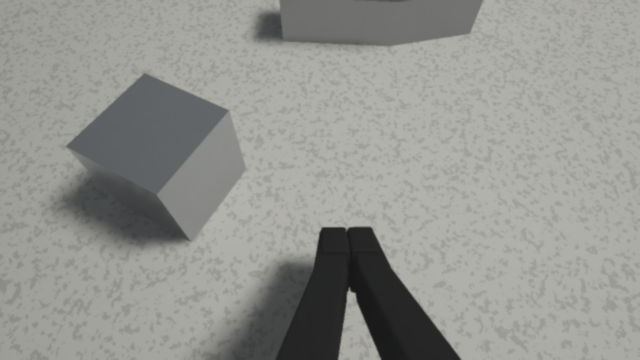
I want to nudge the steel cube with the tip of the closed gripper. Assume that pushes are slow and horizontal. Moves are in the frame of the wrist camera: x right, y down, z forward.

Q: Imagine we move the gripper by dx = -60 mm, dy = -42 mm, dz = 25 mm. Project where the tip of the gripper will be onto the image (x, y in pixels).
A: (190, 130)

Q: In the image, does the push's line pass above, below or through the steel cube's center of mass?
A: Above it

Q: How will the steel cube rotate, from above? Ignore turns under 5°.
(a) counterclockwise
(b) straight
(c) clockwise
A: a

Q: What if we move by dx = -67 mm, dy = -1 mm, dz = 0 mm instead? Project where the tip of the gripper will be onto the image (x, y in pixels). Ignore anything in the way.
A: (145, 242)

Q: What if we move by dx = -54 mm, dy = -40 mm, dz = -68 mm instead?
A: (35, 65)

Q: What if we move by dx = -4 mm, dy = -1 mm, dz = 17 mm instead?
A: (331, 237)

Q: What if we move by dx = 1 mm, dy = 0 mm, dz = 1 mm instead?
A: (349, 246)
